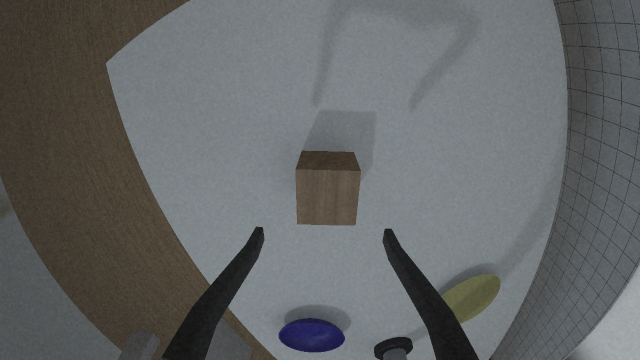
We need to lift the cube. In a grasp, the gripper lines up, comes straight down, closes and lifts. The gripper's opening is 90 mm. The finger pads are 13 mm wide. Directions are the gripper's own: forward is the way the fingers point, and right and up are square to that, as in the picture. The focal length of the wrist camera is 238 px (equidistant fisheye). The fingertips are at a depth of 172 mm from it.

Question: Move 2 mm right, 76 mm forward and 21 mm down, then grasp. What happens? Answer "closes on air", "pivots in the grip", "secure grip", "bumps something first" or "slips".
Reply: secure grip

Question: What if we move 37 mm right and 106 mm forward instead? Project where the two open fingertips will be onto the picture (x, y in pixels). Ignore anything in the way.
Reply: (317, 178) and (394, 179)

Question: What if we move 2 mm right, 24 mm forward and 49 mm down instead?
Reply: (278, 260) and (372, 261)

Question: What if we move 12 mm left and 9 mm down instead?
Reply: (250, 242) and (366, 245)

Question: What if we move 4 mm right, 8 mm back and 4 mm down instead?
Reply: (266, 245) and (389, 246)

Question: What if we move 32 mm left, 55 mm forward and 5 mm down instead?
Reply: (245, 203) and (337, 205)

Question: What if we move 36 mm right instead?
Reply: (310, 235) and (426, 233)

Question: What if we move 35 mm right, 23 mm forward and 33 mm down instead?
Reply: (312, 249) and (409, 247)

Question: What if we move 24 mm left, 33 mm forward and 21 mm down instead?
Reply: (249, 229) and (346, 232)
